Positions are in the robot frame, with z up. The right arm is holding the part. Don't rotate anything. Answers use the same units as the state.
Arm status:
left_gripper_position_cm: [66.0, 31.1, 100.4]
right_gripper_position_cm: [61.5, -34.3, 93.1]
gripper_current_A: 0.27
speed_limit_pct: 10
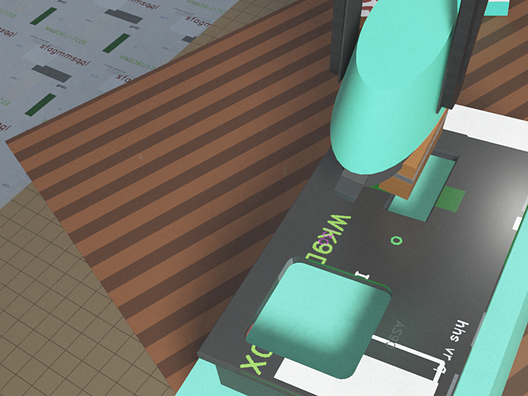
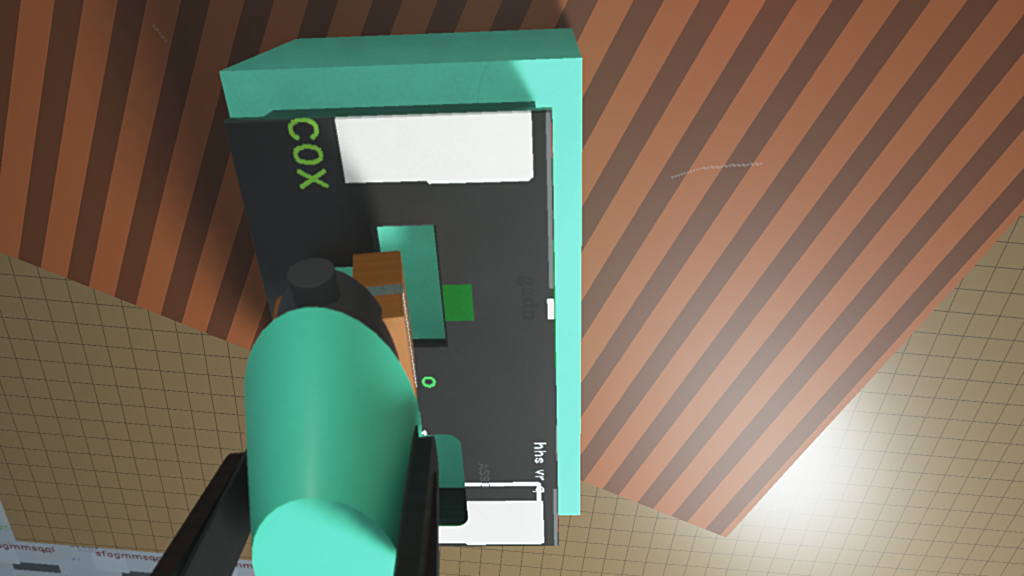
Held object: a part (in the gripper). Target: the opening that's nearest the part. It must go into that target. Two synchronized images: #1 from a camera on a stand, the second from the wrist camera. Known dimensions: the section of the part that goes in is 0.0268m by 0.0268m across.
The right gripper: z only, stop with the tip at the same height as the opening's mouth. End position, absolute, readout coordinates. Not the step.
[61.5, -34.3, 92.3]
